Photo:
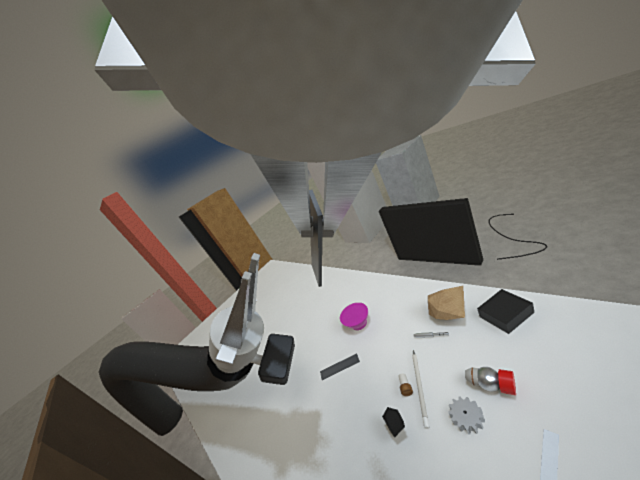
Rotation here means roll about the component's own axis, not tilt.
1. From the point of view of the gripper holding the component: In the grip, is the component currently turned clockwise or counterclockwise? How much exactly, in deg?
Counterclockwise, 16 deg
